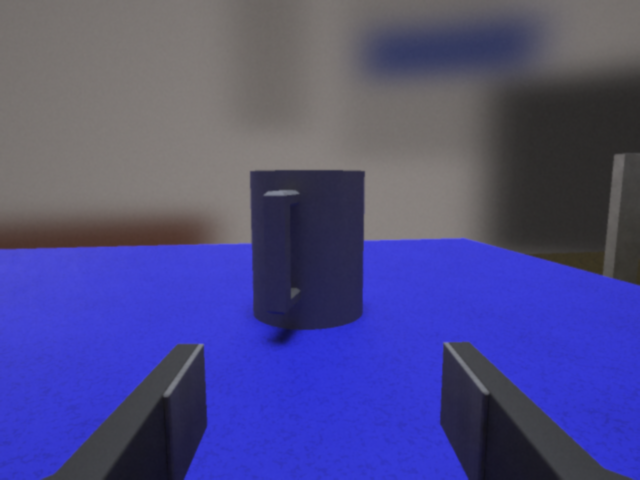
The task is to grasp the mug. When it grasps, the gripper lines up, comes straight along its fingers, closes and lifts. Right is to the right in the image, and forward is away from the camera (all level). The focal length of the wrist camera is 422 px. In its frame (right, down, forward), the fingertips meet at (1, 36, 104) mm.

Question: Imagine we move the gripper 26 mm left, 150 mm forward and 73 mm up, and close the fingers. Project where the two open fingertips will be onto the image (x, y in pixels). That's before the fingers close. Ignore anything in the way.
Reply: (225, 140) and (326, 140)

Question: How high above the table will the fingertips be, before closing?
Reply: 115 mm

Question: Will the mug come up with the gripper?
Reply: No.

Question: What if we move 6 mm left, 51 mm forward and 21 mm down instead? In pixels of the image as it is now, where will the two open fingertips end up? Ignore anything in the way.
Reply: (230, 373) and (385, 372)

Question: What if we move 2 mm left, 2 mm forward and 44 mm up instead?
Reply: (193, 204) and (438, 203)
